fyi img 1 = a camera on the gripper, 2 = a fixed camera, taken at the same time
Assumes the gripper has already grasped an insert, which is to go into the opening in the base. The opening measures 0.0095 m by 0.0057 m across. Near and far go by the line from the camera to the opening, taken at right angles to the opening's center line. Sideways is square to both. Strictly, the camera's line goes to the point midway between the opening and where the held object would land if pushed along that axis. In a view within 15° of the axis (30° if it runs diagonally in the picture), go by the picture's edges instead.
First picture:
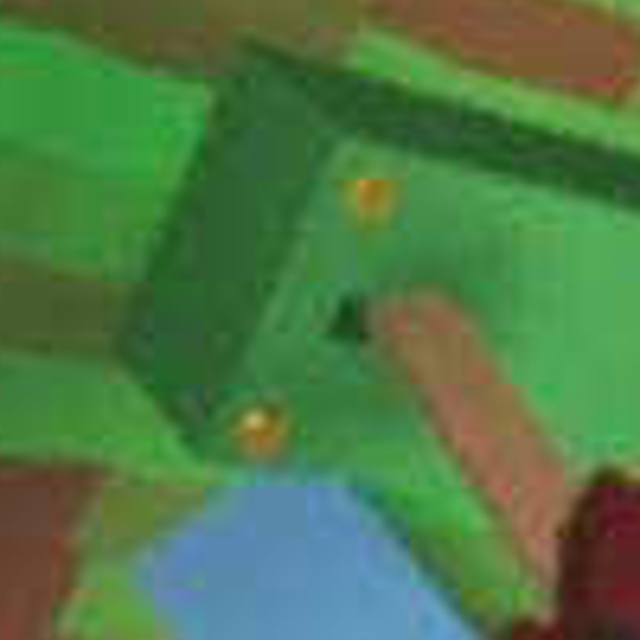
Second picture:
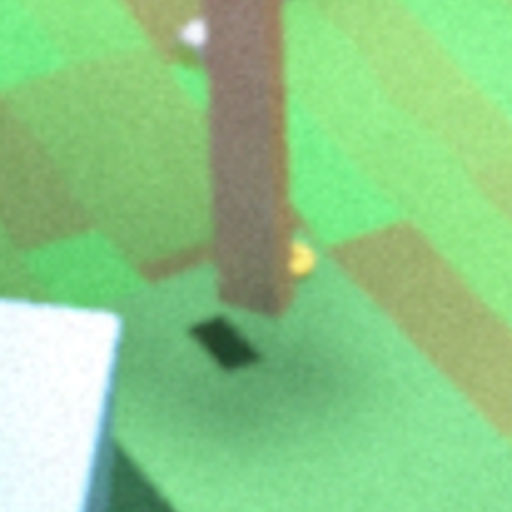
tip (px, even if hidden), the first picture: (402, 310)
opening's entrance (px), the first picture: (367, 323)
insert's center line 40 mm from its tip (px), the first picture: (544, 516)
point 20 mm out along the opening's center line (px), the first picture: (453, 416)
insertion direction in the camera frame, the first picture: [-0.50, -0.51, 0.70]
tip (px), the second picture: (256, 304)
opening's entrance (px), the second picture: (224, 343)
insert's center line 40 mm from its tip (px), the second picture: (243, 27)
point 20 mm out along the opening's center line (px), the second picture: (234, 218)
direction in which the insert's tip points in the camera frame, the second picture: [0.08, 0.86, 0.50]
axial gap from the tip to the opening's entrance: 5 mm
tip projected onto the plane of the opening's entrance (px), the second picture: (254, 332)
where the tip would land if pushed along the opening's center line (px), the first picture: (383, 290)
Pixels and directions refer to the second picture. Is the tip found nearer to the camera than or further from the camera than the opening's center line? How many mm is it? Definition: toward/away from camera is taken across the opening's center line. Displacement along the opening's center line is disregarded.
further, 2 mm
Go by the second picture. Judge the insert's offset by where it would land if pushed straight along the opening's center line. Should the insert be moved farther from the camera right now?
No
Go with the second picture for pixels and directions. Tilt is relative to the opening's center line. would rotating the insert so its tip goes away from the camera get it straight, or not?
yes
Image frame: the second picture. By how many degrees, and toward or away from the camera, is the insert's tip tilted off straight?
5 degrees, toward the camera.
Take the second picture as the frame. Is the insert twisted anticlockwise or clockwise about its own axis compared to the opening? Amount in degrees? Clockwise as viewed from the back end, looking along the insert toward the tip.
anticlockwise, 29°
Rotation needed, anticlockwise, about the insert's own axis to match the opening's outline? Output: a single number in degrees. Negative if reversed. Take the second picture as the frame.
-29
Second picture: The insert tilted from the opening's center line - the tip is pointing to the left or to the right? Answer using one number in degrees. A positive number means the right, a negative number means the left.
6
